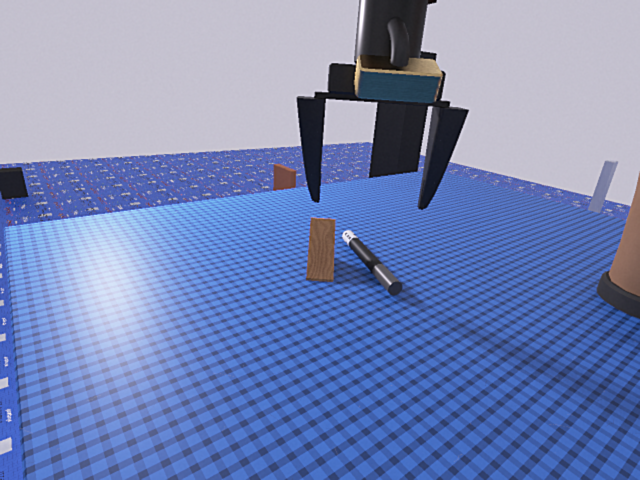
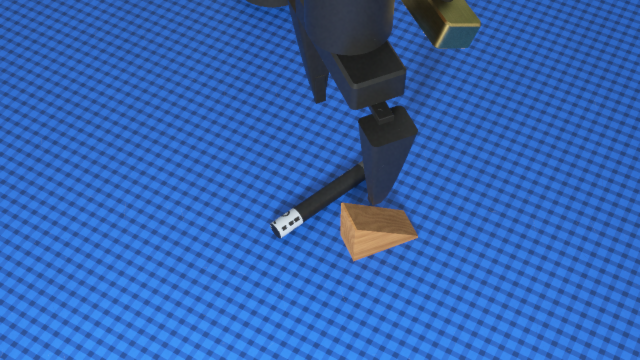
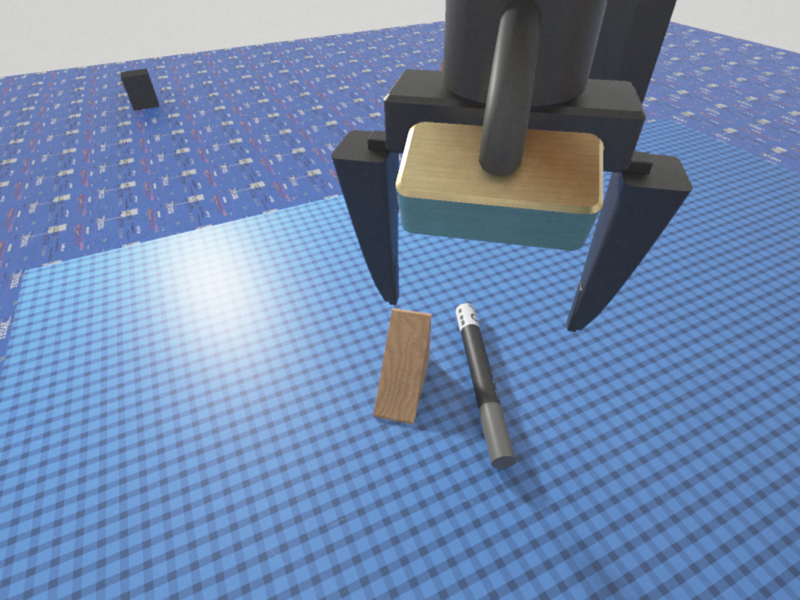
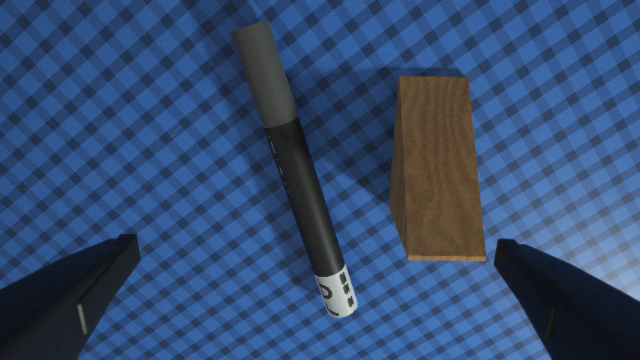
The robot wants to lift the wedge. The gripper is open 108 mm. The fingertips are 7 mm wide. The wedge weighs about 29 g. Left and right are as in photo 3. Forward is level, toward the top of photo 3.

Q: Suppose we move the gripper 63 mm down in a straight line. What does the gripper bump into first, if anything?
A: The wedge
